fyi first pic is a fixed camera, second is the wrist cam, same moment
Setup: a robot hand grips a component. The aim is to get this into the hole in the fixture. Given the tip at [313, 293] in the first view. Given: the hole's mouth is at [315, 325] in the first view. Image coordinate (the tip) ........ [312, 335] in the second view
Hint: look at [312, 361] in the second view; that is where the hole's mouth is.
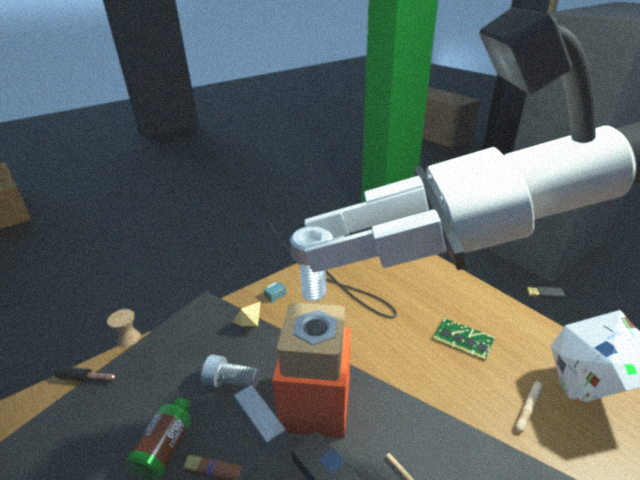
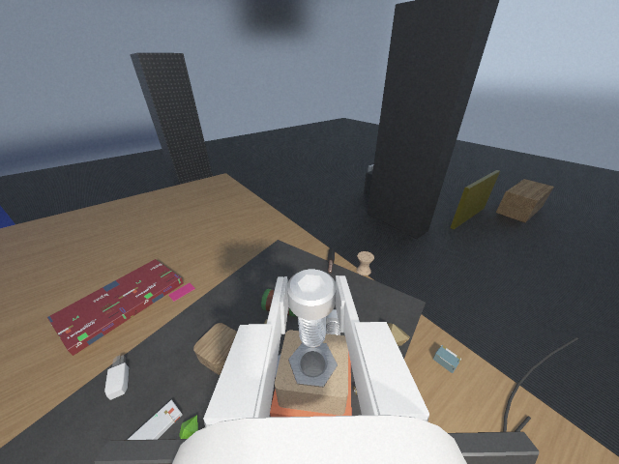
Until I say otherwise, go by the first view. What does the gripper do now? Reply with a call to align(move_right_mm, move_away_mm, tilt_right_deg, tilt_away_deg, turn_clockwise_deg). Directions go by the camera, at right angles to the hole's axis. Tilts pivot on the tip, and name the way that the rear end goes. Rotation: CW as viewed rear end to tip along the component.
align(0.2, 0.0, 0, 0, 0)
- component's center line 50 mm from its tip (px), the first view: [311, 242]
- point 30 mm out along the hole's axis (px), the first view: [314, 299]
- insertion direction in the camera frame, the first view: [0.02, 0.82, 0.57]
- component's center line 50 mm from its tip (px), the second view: [311, 289]
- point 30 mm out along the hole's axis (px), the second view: [312, 340]
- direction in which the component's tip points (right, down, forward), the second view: [0.02, 0.83, 0.56]
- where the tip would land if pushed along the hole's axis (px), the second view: [312, 361]
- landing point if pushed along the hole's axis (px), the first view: [315, 325]
